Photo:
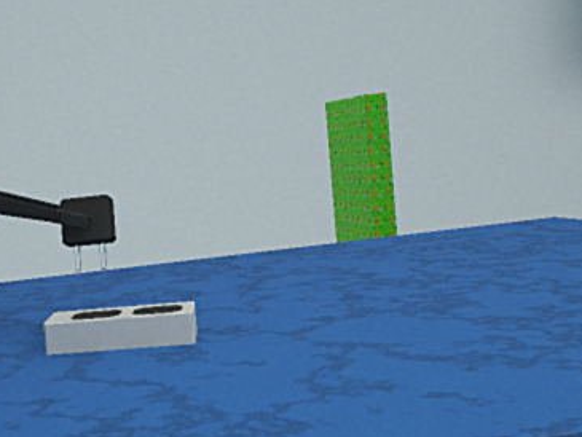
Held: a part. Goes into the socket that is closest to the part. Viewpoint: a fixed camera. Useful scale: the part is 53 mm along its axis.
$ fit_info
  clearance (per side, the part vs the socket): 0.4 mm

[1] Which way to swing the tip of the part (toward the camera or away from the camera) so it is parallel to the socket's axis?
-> away

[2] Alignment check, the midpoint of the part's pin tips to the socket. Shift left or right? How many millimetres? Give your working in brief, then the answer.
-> Tip at x=91, y=270, socket at x=96, y=314
Gap along the axis ≈ 32.1 mm
Pushed straight in, it lands at x=95, y=313
Its miss has a component of 0.7 px left
Scale that way ≈ 1.38 px/mm
Offset = 0.7 / 1.38 = 0.5 mm
Answer: 0.5 mm right

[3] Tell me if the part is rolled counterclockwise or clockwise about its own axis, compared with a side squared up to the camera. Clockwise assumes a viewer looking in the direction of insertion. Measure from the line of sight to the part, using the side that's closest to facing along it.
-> clockwise

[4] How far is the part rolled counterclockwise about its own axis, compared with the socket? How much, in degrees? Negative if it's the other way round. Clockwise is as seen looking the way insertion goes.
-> -4
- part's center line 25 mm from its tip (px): x=89, y=236
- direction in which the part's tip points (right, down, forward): [0.08, 0.99, -0.14]
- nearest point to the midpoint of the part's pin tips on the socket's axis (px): x=92, y=270
